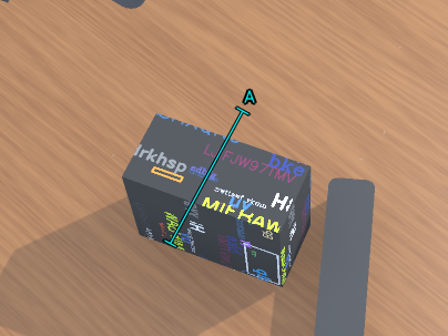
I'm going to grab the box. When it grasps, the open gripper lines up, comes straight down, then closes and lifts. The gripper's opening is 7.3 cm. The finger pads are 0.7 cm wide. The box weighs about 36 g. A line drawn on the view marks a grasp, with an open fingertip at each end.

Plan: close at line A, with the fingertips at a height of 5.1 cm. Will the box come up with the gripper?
Yes
